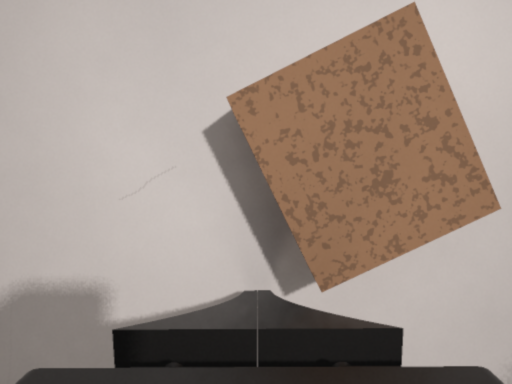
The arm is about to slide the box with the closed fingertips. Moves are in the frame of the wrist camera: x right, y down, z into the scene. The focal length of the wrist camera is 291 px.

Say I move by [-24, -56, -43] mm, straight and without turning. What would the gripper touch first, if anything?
Nothing
